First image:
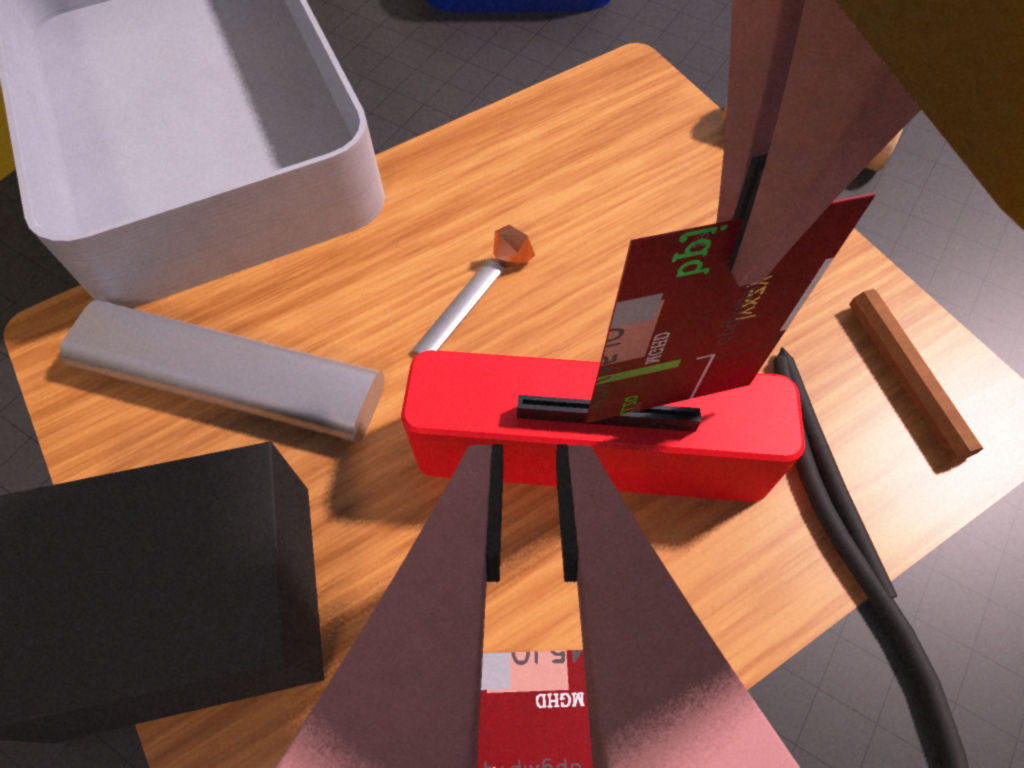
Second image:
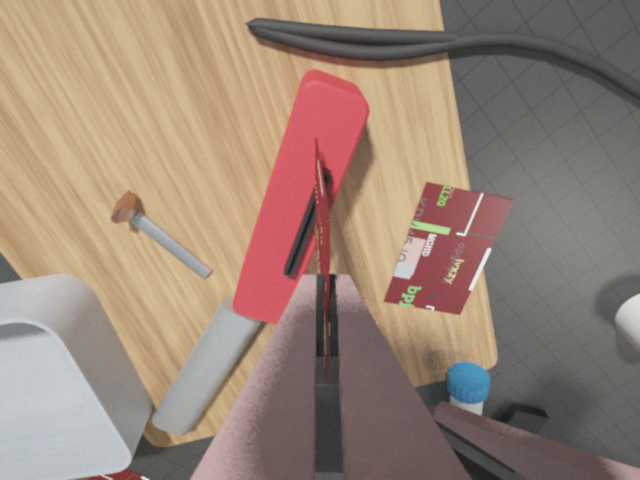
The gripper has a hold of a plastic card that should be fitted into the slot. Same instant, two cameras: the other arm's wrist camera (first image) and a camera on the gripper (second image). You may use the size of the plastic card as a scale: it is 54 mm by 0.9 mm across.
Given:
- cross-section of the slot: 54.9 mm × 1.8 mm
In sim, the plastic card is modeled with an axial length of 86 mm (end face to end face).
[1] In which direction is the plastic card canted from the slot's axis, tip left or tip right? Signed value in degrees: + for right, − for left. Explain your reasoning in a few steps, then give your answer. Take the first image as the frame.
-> Tip at [668, 402]
50 mm back along its center line: [710, 313]
If it were straight, that would be at [703, 311]
The difference has a component of 7.2 px right
At about 4.1 px/mm, that's 7.2 / 4.1 = 1.8 mm
Its rear end leans asin(1.8 / 50) = 2° that way, so its tip points left
Final answer: -2

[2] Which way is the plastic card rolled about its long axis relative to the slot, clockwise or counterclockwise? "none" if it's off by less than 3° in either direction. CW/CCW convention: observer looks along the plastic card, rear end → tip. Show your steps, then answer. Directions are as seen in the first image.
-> Across its tip, its midline runs from [590, 420] to [744, 385]
Matched to the slot, that would run from [586, 395] to [751, 410]
So it's rolled about 20° counterclockwise
Final answer: counterclockwise

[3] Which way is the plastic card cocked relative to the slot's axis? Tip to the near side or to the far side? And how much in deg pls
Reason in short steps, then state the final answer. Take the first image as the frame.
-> If it were straight, the plastic card would be seen about 29° from end-on
It's seen about 29° from end-on
Its rear end leans 29 - 29 = 0°
Final answer: 0°

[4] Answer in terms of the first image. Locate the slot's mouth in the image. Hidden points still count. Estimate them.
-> [608, 407]

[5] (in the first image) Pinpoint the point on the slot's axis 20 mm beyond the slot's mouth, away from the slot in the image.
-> [615, 377]

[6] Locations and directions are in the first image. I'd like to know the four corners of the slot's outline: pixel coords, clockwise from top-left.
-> [524, 399], [694, 411], [694, 416], [523, 404]

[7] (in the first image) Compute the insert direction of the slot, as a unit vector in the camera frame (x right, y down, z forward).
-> [0.01, 0.48, 0.88]

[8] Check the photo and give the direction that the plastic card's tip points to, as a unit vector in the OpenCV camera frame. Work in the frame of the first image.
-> [-0.02, 0.46, 0.89]

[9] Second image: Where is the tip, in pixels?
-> [316, 197]

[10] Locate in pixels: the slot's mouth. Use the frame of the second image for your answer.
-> [306, 228]

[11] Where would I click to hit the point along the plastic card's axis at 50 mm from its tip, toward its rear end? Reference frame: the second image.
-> [321, 249]

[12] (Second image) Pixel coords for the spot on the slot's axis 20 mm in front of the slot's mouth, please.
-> [305, 248]

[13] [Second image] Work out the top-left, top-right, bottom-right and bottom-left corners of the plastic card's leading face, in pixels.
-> [314, 140], [317, 140], [317, 247], [315, 247]

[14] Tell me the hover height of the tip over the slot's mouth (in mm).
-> 4.0 mm

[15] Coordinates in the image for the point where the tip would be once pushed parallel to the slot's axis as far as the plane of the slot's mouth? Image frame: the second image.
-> [316, 193]

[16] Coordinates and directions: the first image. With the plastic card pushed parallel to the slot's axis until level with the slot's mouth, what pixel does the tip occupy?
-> [666, 408]
